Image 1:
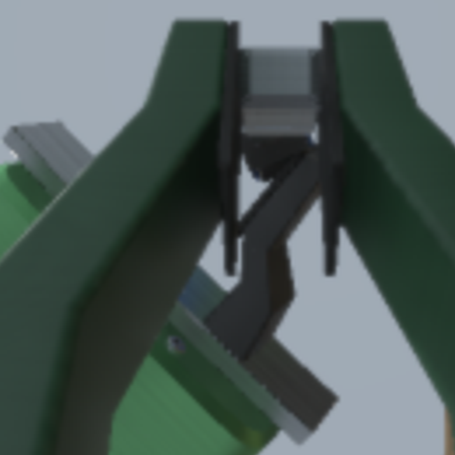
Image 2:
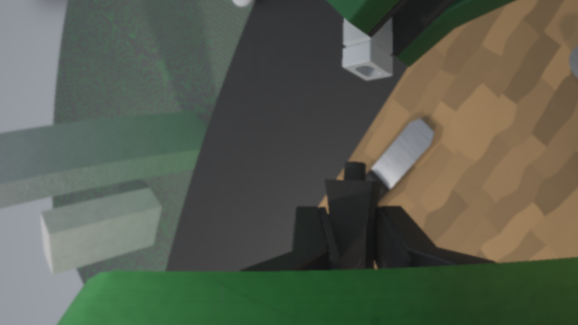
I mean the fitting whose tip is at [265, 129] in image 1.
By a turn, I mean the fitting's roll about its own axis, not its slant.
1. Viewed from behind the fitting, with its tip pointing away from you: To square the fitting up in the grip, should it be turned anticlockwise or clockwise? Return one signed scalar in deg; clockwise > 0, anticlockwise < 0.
25
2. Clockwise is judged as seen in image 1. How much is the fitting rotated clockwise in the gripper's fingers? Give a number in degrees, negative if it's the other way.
25
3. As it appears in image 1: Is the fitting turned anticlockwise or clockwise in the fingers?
Clockwise
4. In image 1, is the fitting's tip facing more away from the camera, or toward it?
Toward
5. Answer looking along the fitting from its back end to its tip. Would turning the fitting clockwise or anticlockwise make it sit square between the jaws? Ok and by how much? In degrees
25° clockwise
